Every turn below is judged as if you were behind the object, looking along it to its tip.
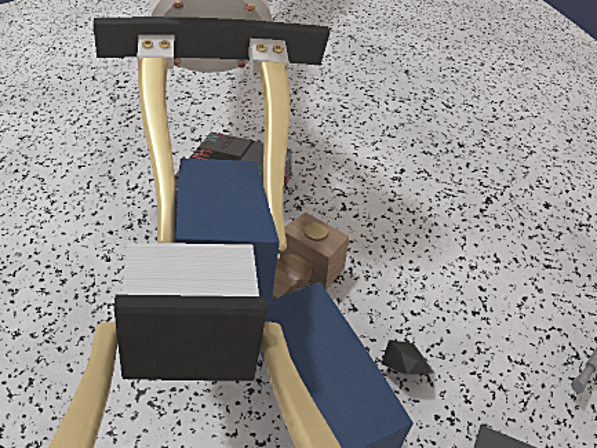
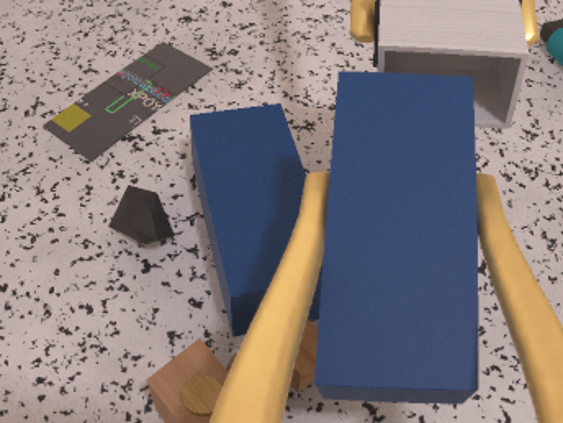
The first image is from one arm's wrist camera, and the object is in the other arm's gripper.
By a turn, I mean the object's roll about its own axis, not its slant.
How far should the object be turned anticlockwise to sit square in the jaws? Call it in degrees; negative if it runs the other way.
0
